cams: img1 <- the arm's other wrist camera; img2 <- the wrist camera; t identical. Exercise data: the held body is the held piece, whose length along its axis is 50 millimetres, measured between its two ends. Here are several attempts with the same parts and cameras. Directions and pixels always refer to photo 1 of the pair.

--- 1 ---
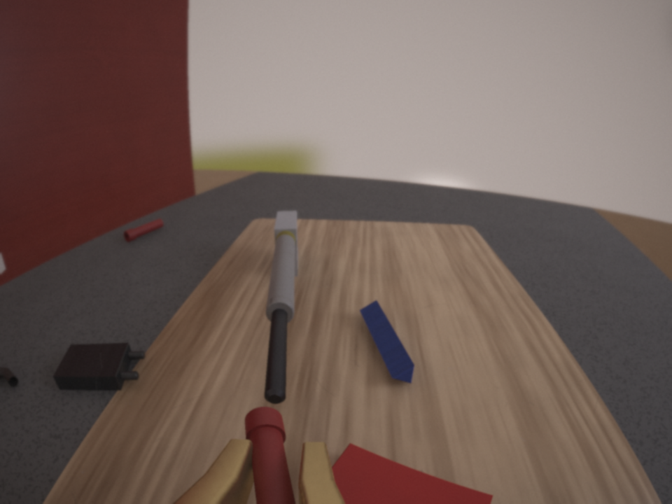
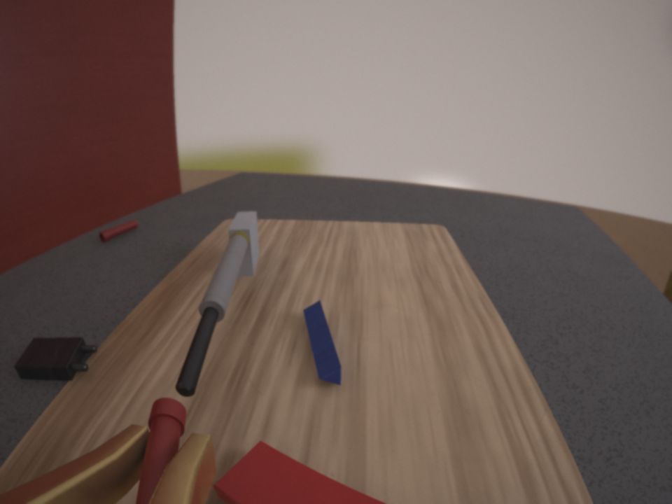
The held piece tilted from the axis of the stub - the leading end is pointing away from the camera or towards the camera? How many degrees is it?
6.5° away
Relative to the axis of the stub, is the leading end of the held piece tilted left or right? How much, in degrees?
7.6° left
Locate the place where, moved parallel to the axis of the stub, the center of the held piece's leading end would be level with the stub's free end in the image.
[265, 399]
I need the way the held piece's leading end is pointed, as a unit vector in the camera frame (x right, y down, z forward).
[-0.24, -0.29, 0.92]

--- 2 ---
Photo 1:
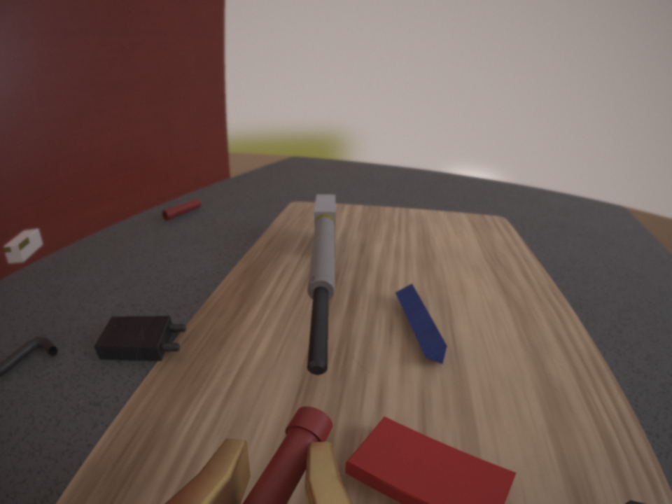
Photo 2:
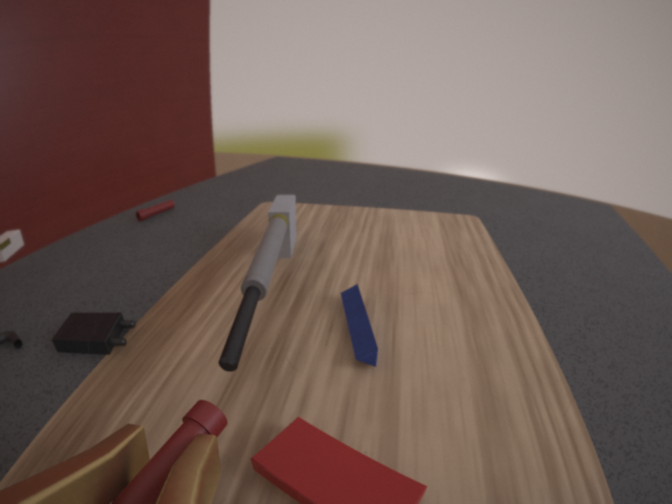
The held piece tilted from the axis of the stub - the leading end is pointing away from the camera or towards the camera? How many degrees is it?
1.6° towards
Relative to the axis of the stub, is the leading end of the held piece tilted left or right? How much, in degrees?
21.4° right
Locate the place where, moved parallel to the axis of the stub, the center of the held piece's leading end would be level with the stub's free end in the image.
[317, 370]
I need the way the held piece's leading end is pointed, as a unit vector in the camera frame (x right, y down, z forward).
[0.36, -0.40, 0.84]

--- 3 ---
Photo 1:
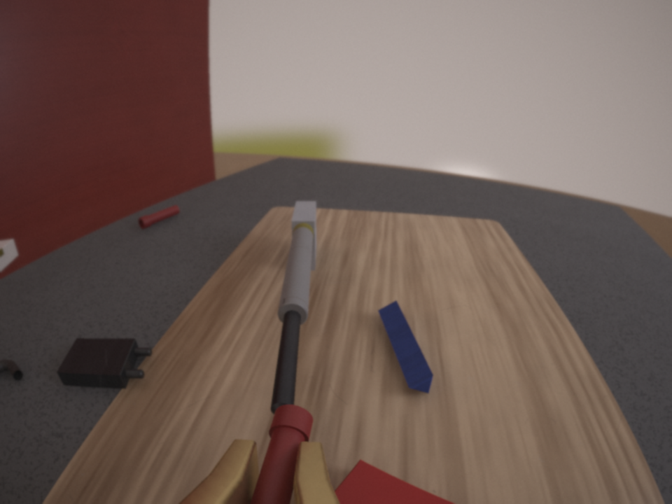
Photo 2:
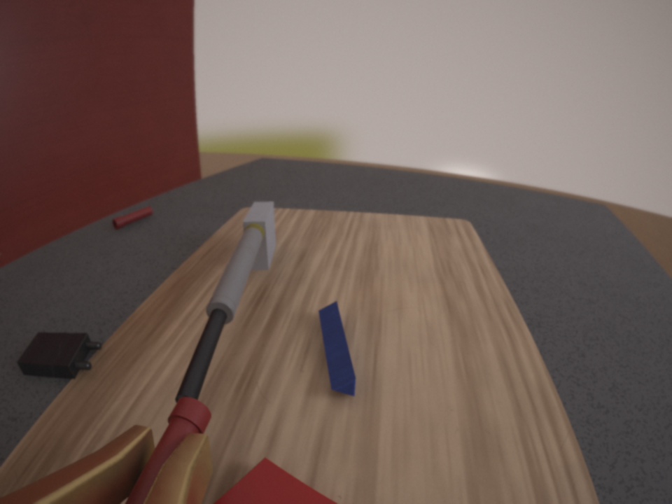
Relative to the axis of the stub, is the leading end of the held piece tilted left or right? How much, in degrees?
8.8° right
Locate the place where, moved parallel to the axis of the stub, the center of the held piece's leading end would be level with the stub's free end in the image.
[294, 414]
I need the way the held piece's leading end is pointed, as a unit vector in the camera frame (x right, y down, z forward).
[0.12, -0.42, 0.90]
